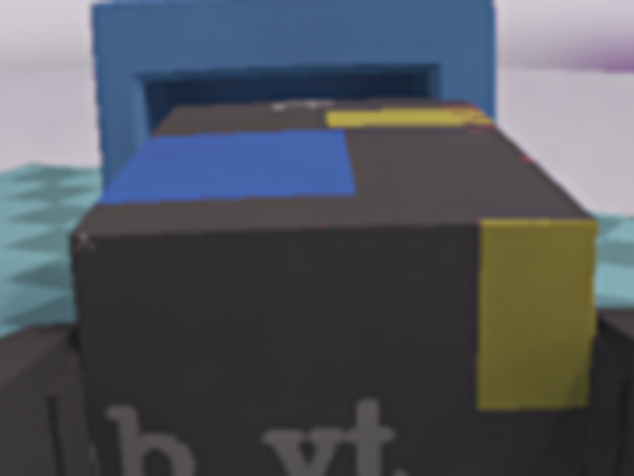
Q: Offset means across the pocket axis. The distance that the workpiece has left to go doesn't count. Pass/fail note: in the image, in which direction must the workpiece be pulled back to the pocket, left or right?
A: Left
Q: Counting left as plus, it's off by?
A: -6.5 mm
